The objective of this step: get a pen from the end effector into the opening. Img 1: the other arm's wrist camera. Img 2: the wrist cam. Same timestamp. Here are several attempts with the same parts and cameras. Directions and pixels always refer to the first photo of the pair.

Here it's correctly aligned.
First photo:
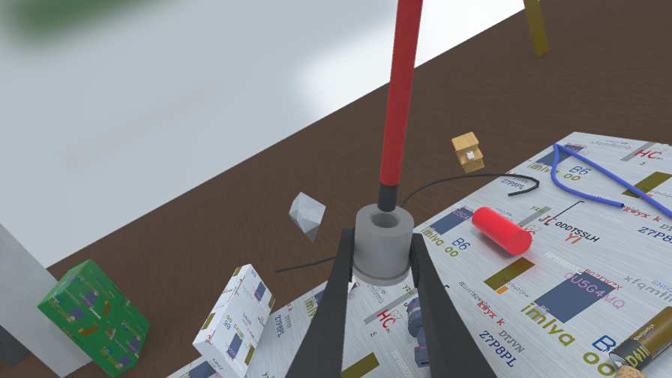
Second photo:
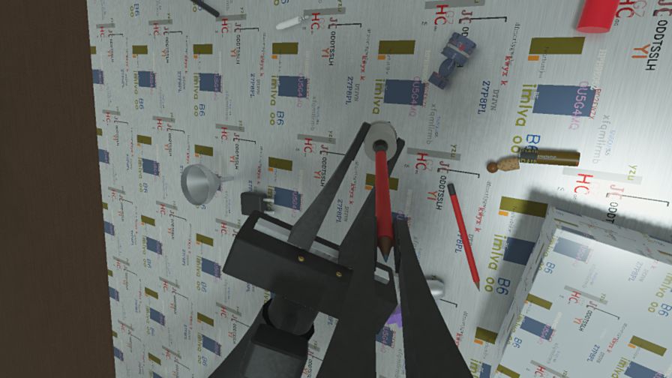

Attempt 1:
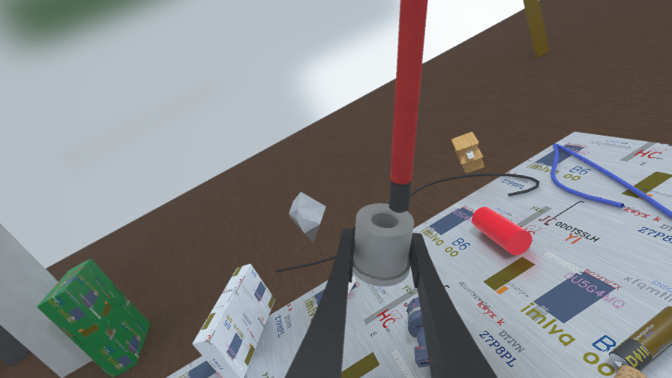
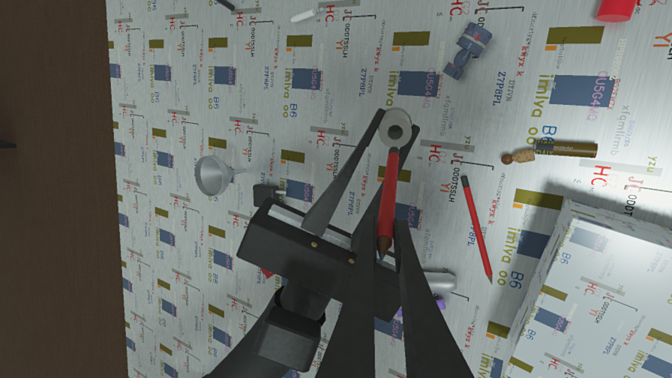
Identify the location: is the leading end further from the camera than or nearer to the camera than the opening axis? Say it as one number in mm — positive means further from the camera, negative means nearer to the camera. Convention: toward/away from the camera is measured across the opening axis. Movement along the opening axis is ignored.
-9

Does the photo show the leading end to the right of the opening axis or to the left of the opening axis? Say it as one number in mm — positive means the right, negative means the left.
5

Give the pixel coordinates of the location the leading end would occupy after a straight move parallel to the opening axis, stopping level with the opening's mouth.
(395, 233)

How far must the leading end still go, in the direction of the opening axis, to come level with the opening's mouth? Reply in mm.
11 mm
